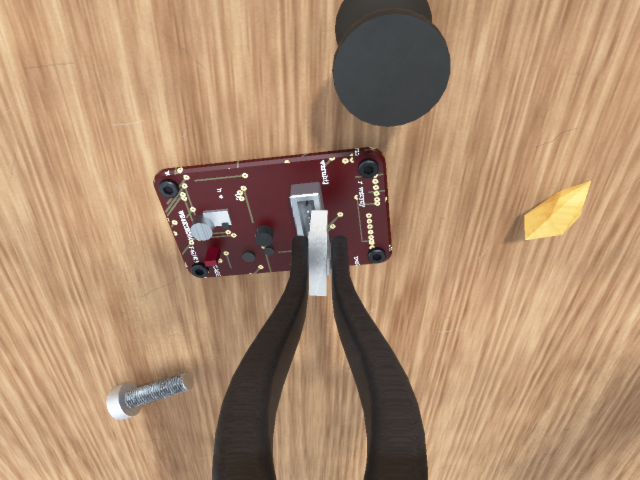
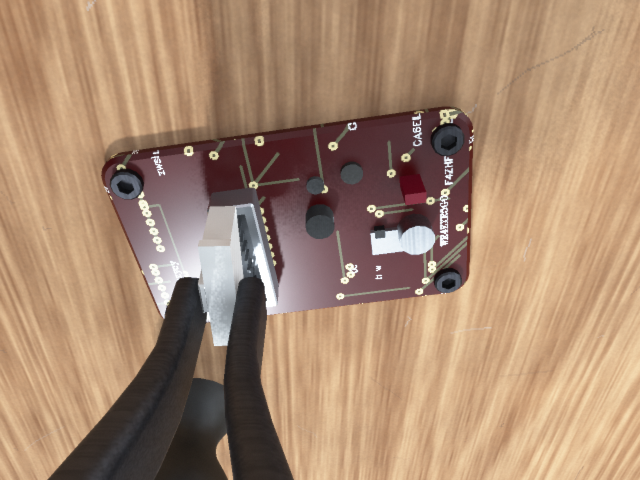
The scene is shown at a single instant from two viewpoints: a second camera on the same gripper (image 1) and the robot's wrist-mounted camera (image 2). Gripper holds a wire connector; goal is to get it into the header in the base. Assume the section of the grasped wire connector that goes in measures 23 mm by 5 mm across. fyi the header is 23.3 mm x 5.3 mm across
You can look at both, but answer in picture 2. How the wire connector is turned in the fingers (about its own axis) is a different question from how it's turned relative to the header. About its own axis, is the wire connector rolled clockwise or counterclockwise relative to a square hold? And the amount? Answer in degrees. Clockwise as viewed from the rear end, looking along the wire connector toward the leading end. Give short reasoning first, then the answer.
Across its leading end, its midline runs from (216, 253) to (241, 252)
Square in the fingers, that would run from (216, 253) to (241, 252)
So it's rolled about 0°
=> 0 degrees
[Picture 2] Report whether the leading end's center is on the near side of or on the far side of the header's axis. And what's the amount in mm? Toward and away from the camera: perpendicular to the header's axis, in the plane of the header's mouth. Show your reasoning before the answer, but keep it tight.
Picture 2: leading end at (228, 252), header at (244, 261)
Picture 1: leading end at (319, 238), header at (310, 229)
Let g be the gap along the axis, d the offset away from picture 2's camera, and s the offset to the right in picture 2
s ≈ -3.5 mm
In picture 2 it looks -1.5 mm out along the axis: 0.62 g + 0.79 d + 0.02 s = -1.5
In picture 1 it looks 2.6 mm out along the axis: 0.63 g - 0.77 d - 0.11 s = 2.6
Solving: g = 0.7 mm, d = -2.3 mm
=> 2.3 mm to the near side
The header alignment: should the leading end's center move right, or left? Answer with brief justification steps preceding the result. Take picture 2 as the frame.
Leading end at (228, 252), header at (244, 261)
Gap along the axis ≈ 0.7 mm
Pushed straight in, it lands at (229, 250)
Its miss has a component of 16.8 px left
Scale that way ≈ 4.84 px/mm
Offset = 16.8 / 4.84 = 3.5 mm
=> right
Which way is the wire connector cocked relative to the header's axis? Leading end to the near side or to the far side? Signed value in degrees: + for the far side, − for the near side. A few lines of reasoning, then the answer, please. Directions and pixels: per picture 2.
If it were straight, the wire connector would be seen about 38° from end-on
It's seen about 38° from end-on
Its rear end leans 38 - 38 = 0°
=> 0
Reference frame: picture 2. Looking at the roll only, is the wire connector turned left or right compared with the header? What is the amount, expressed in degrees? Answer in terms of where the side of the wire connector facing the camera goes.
8 degrees right
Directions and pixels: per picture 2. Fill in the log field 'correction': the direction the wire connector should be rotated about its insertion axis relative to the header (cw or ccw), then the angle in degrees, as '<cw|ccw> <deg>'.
ccw 8
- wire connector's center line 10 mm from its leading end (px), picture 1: (318, 258)
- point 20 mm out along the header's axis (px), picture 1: (307, 271)
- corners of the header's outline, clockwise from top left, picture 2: (218, 217), (244, 214), (267, 301), (244, 304)
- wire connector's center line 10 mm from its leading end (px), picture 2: (223, 284)
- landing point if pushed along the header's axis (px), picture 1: (319, 236)
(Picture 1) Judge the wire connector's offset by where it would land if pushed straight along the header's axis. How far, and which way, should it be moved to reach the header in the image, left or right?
3.0 mm left
